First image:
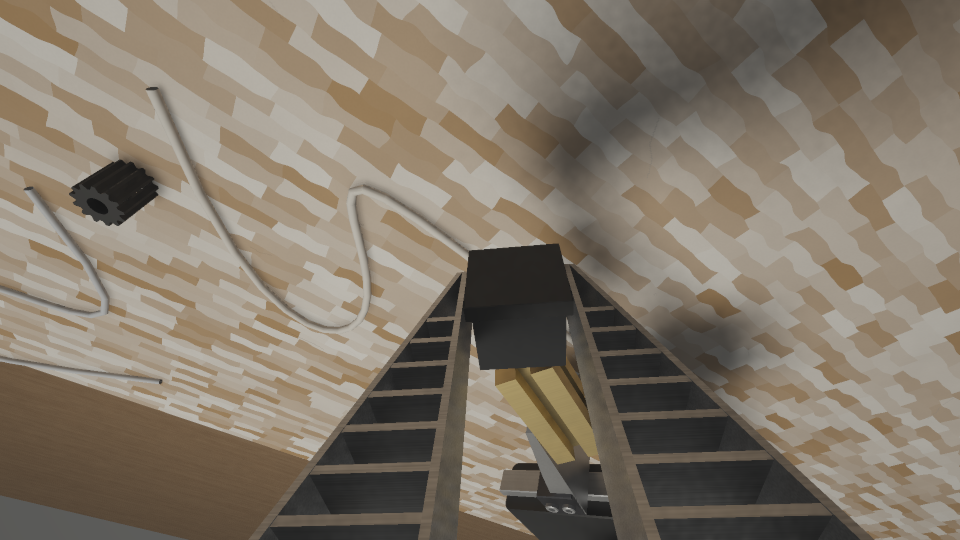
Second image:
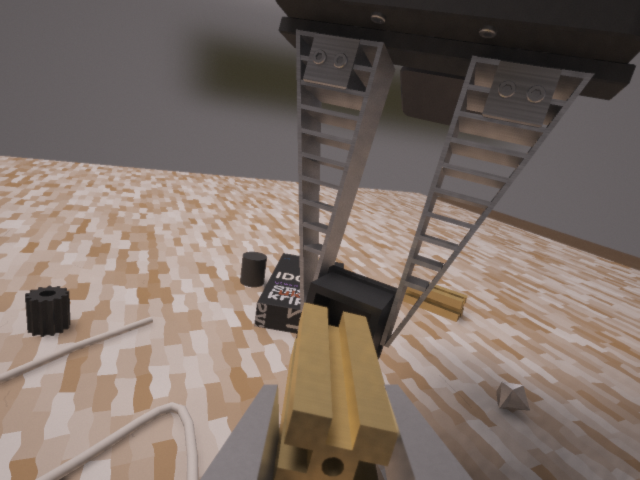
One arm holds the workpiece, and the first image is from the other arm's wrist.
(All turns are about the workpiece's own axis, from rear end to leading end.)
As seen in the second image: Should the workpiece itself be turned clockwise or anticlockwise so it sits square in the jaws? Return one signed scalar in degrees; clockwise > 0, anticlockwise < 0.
-14
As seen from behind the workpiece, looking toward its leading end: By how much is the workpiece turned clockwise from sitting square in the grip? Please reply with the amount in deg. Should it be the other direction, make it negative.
14
